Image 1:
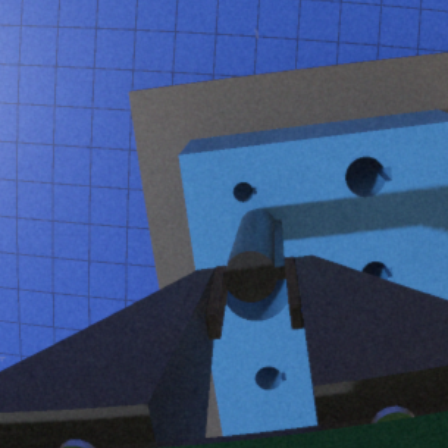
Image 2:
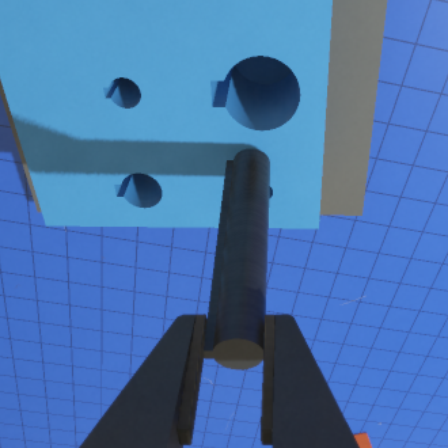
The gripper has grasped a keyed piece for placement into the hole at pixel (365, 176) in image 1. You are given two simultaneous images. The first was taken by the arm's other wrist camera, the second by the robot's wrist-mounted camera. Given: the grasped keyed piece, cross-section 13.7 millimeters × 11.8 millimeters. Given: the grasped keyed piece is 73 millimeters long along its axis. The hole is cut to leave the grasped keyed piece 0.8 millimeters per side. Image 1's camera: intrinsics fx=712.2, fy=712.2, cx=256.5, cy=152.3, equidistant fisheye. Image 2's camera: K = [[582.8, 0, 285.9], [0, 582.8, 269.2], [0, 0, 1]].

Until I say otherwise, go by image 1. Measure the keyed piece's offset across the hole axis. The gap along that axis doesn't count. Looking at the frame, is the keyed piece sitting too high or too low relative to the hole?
Too low
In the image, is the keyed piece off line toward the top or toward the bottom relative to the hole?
Toward the bottom
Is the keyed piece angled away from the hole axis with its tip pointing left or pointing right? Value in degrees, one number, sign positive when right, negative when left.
+1
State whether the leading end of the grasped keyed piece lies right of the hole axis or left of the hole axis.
Left
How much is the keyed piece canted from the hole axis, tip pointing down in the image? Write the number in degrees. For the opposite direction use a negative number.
+6
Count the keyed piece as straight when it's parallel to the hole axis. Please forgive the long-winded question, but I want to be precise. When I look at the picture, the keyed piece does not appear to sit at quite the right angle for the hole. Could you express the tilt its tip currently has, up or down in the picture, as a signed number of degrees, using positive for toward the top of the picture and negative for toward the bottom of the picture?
-6°
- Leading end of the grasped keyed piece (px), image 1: [258, 226]
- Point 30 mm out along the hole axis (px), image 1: [380, 196]
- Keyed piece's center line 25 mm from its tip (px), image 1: [256, 240]
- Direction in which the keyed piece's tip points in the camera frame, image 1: [0.02, -0.05, 1.00]
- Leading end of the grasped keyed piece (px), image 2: [251, 164]
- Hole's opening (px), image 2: [141, 191]
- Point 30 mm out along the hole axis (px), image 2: [121, 246]
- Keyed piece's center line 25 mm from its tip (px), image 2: [248, 216]
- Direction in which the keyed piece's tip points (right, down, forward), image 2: [0.00, -0.72, 0.70]
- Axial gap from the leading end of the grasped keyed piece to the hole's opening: 1.9 mm
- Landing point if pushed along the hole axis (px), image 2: [252, 161]
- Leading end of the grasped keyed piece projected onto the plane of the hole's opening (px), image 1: [258, 225]
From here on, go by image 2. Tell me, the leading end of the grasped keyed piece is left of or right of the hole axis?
Right
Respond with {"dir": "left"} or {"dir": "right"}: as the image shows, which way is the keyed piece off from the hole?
{"dir": "right"}
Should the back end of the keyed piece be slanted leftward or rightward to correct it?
It should be slanted leftward.
